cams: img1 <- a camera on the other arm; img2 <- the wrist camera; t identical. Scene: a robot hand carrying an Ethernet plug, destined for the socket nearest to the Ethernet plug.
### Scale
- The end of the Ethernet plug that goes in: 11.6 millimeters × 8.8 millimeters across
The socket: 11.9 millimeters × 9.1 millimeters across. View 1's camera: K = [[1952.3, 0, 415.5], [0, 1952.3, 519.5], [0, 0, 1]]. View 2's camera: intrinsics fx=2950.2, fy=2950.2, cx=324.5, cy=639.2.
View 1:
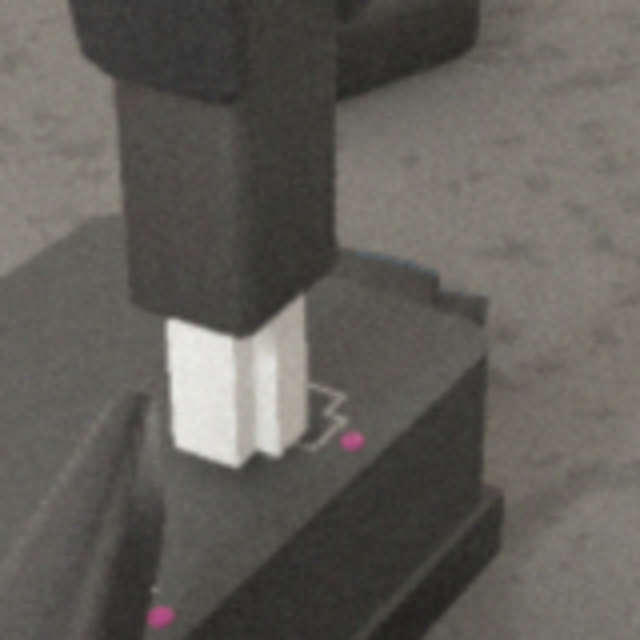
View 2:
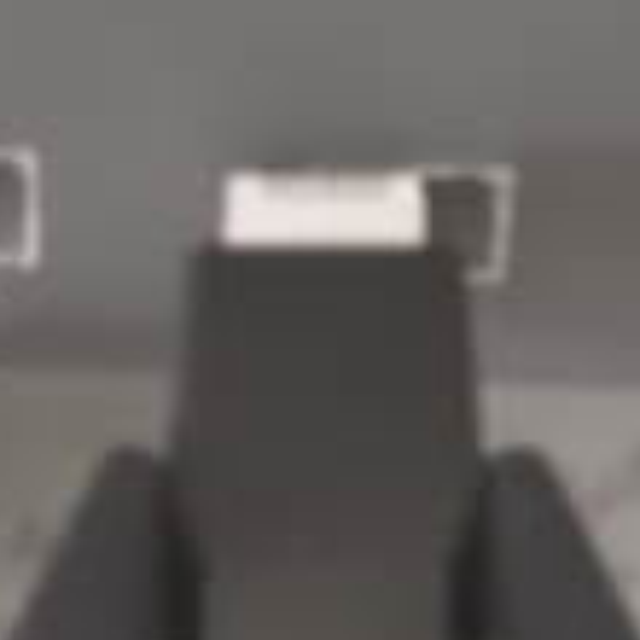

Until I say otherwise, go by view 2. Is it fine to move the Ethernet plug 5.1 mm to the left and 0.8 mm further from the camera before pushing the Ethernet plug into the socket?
No. That move goes the wrong way. Turn the Ethernet plug 2.2° clockwise, as seen from its back end. Shift the Ethernet plug 5.1 mm to the right and 0.8 mm further from the camera. Then push it straight in.

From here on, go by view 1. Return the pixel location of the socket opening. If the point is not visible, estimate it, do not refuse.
(276, 416)

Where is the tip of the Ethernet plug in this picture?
(241, 426)

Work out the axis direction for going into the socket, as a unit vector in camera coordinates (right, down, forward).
[-0.02, 0.80, 0.61]

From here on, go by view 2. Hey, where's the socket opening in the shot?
(405, 223)

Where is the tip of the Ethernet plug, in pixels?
(325, 223)

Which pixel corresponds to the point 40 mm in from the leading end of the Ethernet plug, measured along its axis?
(325, 563)

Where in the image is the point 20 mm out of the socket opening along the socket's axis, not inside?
(412, 374)

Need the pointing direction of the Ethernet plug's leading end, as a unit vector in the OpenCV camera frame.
[0.00, -0.55, 0.83]

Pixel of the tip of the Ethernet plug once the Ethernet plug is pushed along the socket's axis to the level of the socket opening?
(325, 212)

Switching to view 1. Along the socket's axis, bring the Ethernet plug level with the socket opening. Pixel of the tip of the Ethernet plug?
(241, 440)

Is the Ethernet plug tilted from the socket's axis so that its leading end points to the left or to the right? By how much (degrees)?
left, 0.1°

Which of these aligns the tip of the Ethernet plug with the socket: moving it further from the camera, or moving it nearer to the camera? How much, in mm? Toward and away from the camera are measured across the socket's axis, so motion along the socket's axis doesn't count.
further, 3.9 mm

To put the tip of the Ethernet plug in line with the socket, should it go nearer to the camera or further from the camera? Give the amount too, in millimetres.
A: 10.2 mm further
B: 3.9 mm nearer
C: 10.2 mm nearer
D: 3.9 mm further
D
